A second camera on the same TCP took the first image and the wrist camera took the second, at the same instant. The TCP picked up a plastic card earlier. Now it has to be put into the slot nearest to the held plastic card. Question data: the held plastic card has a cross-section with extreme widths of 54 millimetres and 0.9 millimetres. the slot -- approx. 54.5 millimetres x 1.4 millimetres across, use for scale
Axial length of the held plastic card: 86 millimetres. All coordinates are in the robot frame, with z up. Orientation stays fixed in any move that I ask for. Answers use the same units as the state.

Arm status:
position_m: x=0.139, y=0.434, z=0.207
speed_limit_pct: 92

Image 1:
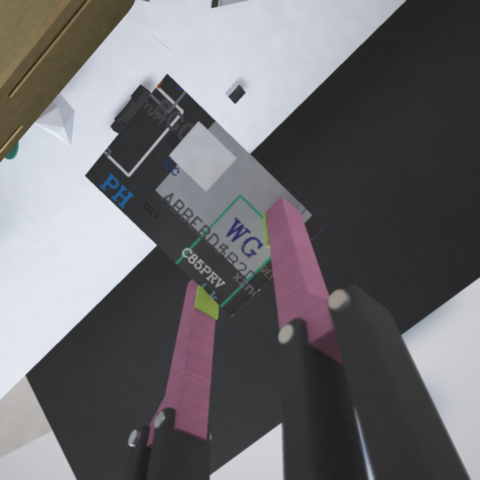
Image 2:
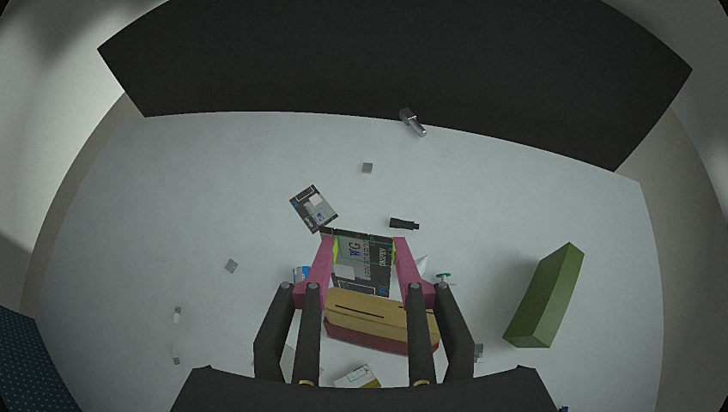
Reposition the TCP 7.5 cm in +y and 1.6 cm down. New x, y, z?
x=0.139, y=0.509, z=0.191

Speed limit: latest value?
92%
